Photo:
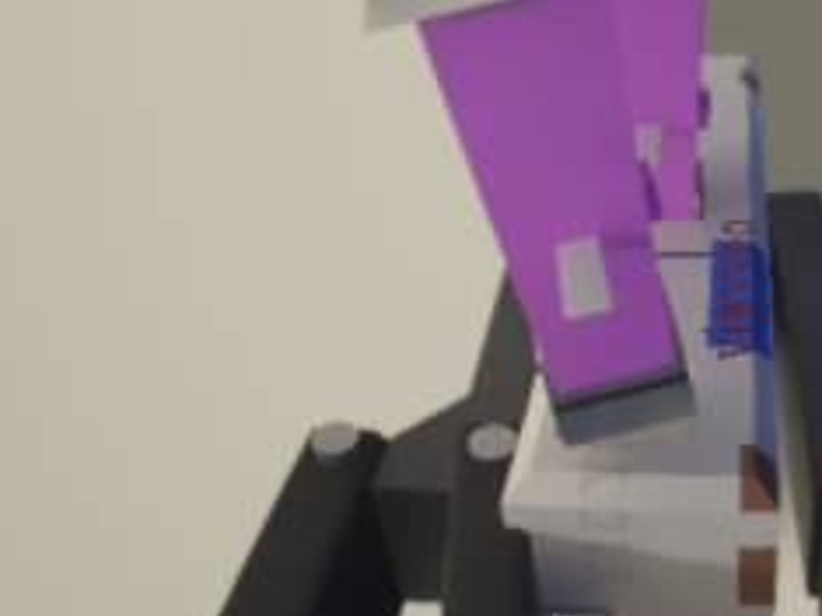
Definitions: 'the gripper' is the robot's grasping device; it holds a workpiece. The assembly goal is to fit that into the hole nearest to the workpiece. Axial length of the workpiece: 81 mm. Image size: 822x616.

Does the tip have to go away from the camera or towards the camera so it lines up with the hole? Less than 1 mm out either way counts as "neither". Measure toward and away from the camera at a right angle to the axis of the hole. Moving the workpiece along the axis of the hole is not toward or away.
Away
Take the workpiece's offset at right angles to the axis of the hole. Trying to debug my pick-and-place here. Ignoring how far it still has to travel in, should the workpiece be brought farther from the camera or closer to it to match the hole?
Farther
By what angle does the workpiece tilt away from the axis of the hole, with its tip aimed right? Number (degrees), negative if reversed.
11
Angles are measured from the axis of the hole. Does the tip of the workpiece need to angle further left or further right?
Further left
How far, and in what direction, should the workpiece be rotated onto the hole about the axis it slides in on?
12 degrees clockwise
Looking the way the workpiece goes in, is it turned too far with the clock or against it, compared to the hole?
Against it
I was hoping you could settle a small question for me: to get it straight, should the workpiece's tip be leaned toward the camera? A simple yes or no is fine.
No
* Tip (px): [624, 397]
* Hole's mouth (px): [626, 401]
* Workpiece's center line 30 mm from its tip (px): [529, 51]
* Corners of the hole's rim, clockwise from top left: [572, 364], [692, 366], [687, 441], [554, 437]
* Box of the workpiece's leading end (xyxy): [560, 350, 696, 448]
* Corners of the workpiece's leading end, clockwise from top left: [560, 379], [676, 350], [696, 415], [568, 448]
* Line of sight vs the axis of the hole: 54°
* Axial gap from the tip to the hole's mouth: 0.6 cm
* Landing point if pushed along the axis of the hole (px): [627, 452]
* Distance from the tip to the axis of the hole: 0.7 cm
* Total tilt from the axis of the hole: 11°
